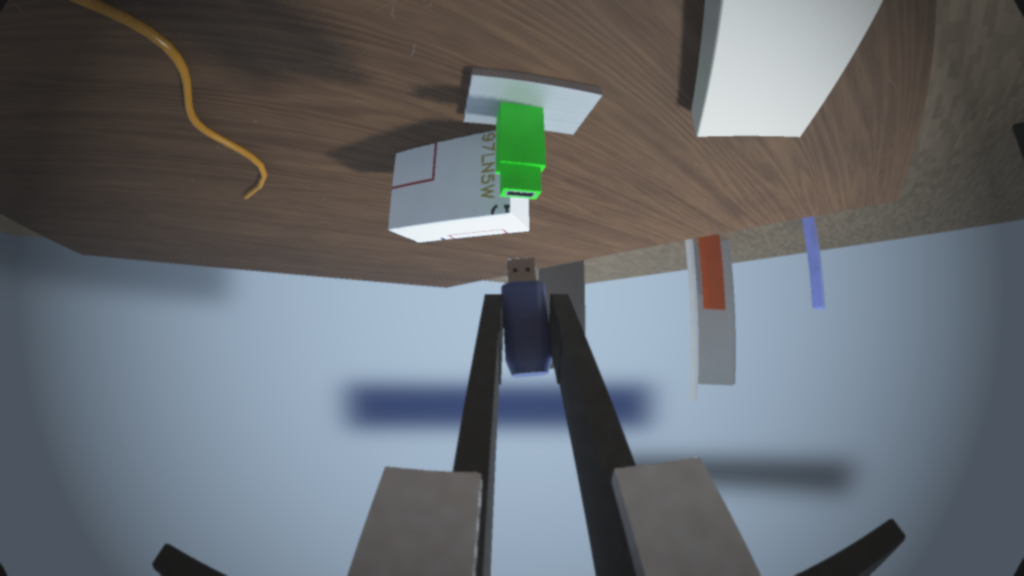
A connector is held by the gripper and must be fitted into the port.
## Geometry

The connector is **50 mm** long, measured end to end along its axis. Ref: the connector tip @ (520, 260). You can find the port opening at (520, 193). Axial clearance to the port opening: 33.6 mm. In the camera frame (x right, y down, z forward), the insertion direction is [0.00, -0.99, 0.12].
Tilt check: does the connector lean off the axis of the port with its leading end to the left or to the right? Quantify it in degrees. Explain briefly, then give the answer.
Leading end at (520, 260)
30 mm back along its center line: (526, 326)
If it were straight, that would be at (520, 330)
The difference has a component of 5.4 px to the right
At about 2.44 px/mm, that's 5.4 / 2.44 = 2.2 mm
Its tail end leans asin(2.2 / 30) = 4° that way, so its leading end points to the left
So: 4 deg left

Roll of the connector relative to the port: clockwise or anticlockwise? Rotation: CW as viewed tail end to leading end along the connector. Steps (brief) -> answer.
Across its leading end, its midline runs from (506, 261) to (534, 259)
Matched to the port, that would run from (506, 260) to (533, 261)
So it's rolled about 12° anticlockwise
So: anticlockwise

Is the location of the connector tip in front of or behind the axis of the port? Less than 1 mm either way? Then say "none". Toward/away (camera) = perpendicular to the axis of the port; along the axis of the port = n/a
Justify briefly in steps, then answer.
Leading end at (520, 260), port at (520, 193)
Gap along the axis ≈ 33.6 mm
Pushed straight in, it lands at (519, 188)
Its miss has a component of 5.3 px toward the viewer
Scale that way ≈ 0.81 px/mm
Offset = 5.3 / 0.81 = 6.5 mm
So: in front

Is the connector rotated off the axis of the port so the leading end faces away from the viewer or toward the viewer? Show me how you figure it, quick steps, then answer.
If it were straight, the connector would be seen about 79° from end-on
It's seen about 61° from end-on
Its tail end leans 79 - 61 = 18° toward the viewer, so its leading end points away from the viewer
So: away
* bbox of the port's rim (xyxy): [506, 191, 534, 196]
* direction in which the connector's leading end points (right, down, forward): [-0.06, -0.90, 0.42]
